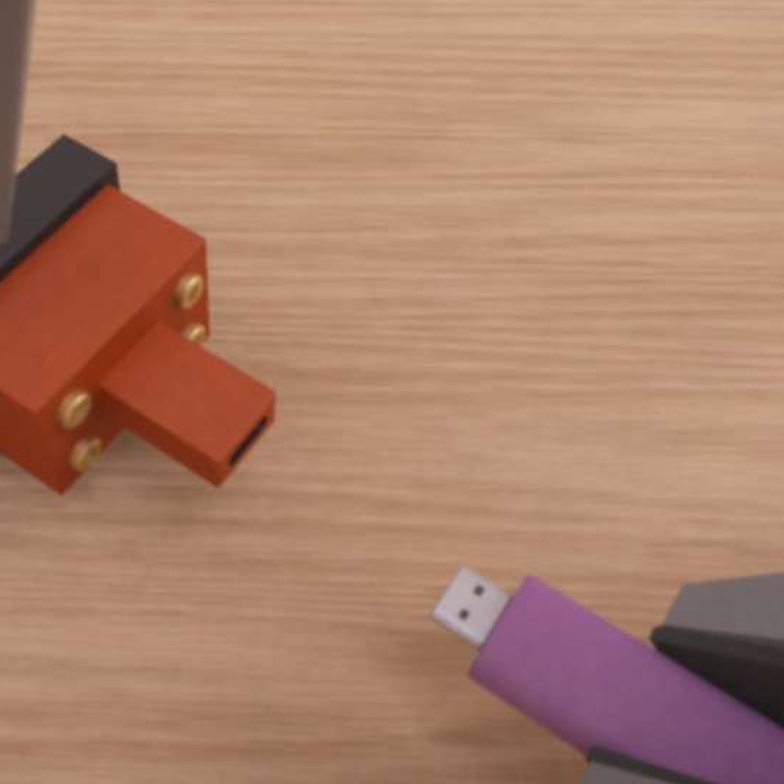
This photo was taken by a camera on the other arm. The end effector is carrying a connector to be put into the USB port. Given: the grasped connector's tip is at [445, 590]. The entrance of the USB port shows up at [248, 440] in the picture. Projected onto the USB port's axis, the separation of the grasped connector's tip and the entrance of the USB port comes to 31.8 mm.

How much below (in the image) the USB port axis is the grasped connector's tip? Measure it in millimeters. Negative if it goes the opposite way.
2.7

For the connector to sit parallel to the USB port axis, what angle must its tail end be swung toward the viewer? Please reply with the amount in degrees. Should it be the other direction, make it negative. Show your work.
If it were straight, the connector would be seen about 87° from end-on
It's seen about 87° from end-on
Its tail end leans 87 - 87 = 0°
=> 0

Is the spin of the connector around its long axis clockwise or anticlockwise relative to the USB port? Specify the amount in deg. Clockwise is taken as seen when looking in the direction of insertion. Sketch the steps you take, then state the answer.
Across its tip, its midline runs from [428, 617] to [461, 565]
Matched to the USB port, that would run from [428, 616] to [461, 565]
So it's rolled about 1° anticlockwise
=> Anticlockwise, 1 deg

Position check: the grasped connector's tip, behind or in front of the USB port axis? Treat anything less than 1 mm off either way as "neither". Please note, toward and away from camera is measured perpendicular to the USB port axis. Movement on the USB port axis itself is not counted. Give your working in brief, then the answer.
Tip at [445, 590], USB port at [248, 440]
Gap along the axis ≈ 31.8 mm
Pushed straight in, it lands at [234, 455]
Its miss has a component of 4.2 px toward the viewer
Scale that way ≈ 2.16 px/mm
Offset = 4.2 / 2.16 = 1.9 mm
=> In front
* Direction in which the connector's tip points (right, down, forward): [-0.80, -0.49, 0.33]
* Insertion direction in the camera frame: [-0.80, -0.49, 0.33]
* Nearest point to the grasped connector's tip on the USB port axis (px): [457, 572]
